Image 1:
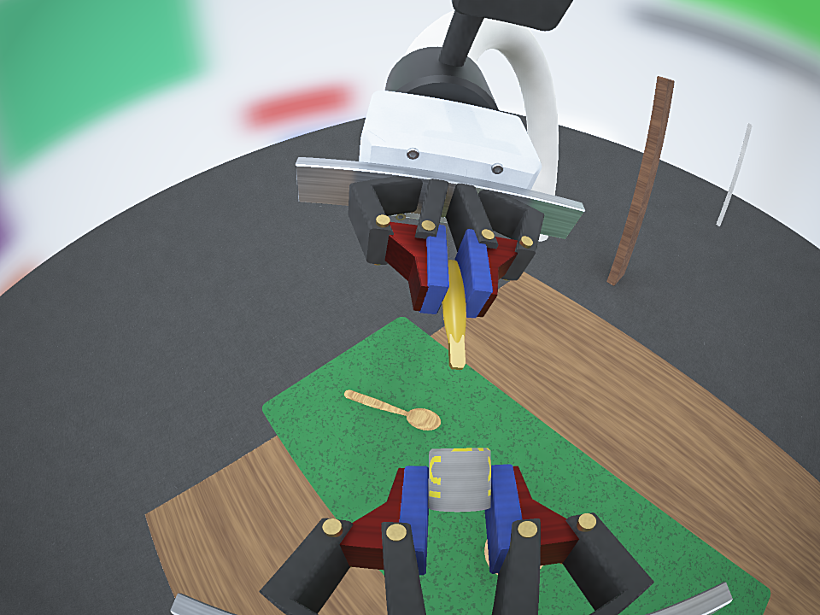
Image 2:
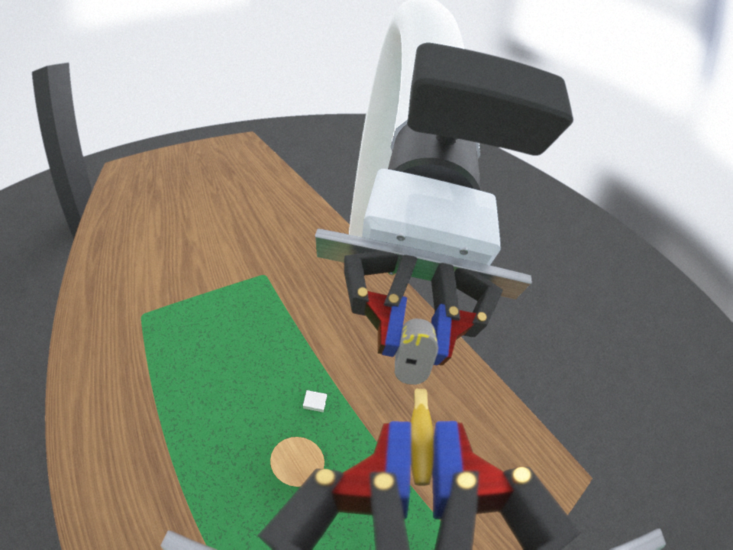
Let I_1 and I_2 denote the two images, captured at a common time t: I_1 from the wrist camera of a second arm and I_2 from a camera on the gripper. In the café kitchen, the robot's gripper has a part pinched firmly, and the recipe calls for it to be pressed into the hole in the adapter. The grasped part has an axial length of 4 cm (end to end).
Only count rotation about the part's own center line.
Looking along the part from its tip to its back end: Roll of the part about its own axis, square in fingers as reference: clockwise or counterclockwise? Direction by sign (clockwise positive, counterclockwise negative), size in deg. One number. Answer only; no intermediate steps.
-3
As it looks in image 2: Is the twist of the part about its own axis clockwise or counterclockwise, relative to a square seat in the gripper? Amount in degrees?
3° clockwise
